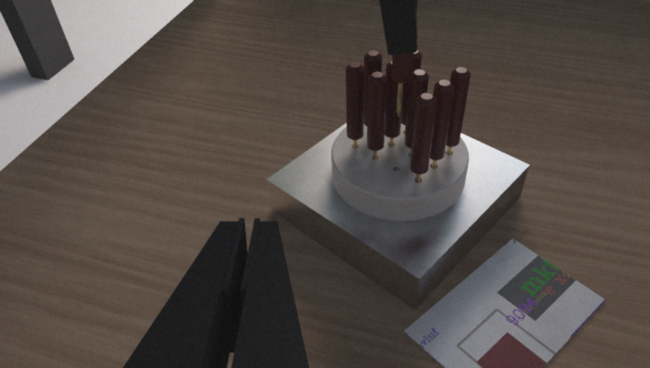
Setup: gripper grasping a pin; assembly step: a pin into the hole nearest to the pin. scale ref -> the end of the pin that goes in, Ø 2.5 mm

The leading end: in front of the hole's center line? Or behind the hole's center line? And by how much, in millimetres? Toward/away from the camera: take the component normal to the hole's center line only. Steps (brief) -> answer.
Leading end at [398, 116], hole at [396, 168]
Gap along the axis ≈ 33.3 mm
Pushed straight in, it lands at [395, 168]
Its miss has a component of 0.7 px toward the viewer
Scale that way ≈ 1.28 px/mm
Offset = 0.7 / 1.28 = 0.5 mm
Answer: in front, 0.5 mm

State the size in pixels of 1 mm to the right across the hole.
1.9

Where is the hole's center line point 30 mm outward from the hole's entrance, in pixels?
[399, 121]

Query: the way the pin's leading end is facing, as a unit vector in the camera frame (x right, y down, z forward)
[0.03, 0.75, 0.67]

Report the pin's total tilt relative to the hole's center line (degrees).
2 deg
